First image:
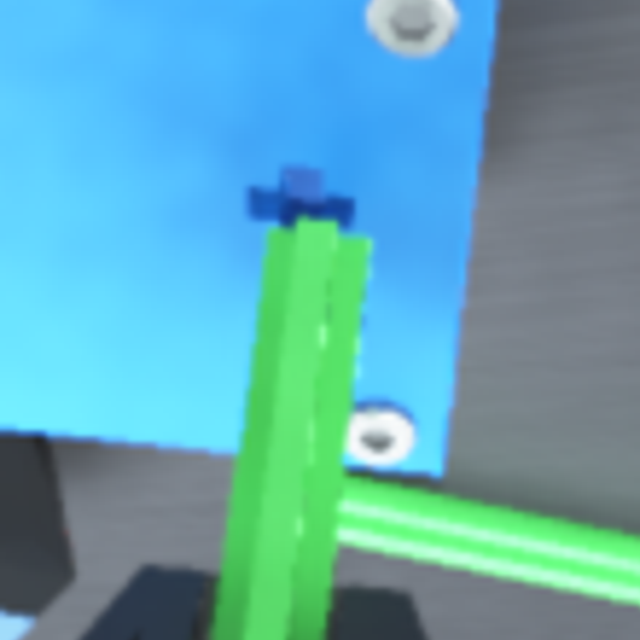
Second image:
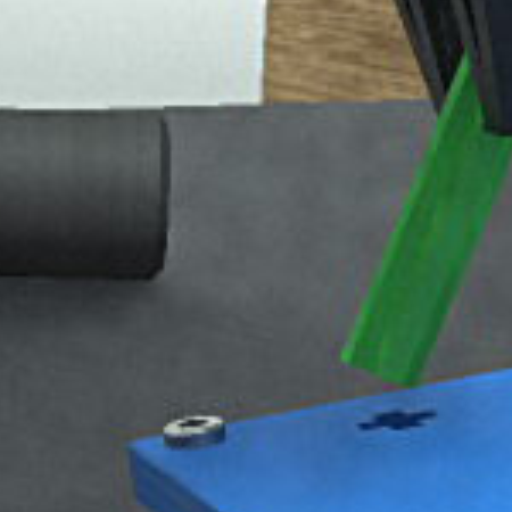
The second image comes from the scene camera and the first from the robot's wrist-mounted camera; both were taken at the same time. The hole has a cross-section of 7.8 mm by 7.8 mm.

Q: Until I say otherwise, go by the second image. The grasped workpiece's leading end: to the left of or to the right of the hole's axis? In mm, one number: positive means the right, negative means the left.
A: -2
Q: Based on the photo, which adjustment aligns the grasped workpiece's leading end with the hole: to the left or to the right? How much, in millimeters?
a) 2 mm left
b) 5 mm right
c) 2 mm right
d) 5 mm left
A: c
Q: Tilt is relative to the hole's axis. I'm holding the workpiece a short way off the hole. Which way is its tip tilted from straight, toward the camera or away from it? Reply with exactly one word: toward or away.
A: toward
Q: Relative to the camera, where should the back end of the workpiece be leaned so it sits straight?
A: Toward the camera
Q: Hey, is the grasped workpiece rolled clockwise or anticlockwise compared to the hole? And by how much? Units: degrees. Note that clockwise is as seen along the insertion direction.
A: 0°
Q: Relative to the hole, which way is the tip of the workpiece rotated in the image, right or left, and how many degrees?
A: Left, 29 degrees
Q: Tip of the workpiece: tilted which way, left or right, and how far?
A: 29° to the left
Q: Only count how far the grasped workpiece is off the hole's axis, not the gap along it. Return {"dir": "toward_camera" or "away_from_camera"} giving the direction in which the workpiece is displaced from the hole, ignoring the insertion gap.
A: {"dir": "away_from_camera"}
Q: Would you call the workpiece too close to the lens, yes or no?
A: No
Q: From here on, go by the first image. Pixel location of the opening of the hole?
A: (300, 208)
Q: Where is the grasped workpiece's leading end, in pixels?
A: (319, 238)
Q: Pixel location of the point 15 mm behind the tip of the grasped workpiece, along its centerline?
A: (294, 441)
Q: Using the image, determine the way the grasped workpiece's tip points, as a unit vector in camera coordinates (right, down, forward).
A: [0.10, -0.95, 0.28]
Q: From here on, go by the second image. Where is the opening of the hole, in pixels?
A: (397, 420)
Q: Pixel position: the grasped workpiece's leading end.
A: (377, 375)
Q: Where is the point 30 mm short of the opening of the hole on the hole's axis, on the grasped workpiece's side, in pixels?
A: (365, 106)
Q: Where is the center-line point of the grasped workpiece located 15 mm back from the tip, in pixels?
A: (437, 227)
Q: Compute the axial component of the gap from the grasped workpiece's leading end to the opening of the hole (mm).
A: 4
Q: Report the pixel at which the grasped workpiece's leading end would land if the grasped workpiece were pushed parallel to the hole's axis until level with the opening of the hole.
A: (381, 418)
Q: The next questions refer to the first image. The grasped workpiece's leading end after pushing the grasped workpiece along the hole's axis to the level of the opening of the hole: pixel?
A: (326, 200)
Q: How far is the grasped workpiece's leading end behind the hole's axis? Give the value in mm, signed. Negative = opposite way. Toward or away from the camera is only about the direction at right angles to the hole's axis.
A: -1
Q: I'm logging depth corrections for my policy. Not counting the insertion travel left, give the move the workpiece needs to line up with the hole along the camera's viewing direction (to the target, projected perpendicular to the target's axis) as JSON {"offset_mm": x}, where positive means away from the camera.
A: {"offset_mm": 1}
